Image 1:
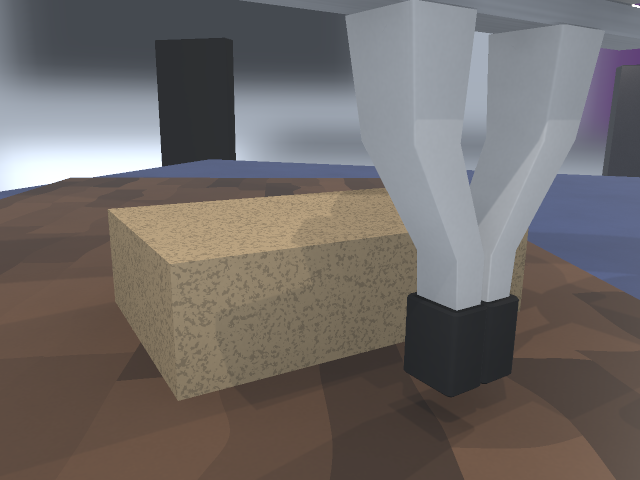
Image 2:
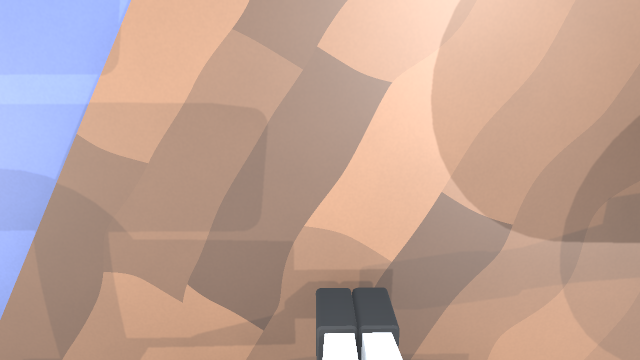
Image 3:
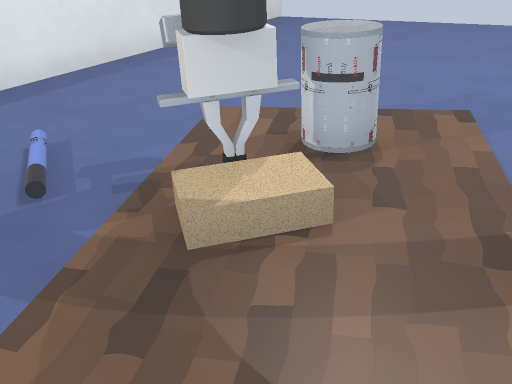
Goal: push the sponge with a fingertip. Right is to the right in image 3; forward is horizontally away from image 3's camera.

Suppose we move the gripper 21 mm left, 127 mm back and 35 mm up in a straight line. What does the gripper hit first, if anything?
The sponge
